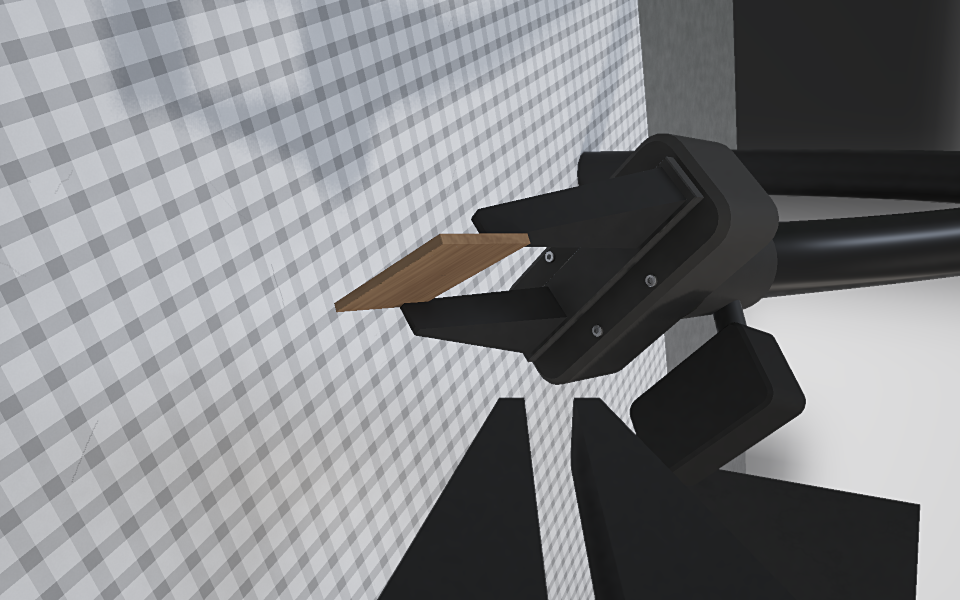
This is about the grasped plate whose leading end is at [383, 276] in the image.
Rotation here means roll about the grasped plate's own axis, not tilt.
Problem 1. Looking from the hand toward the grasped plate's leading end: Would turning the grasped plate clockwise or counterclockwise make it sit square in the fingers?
clockwise
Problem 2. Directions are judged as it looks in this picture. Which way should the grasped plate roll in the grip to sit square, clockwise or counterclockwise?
counterclockwise
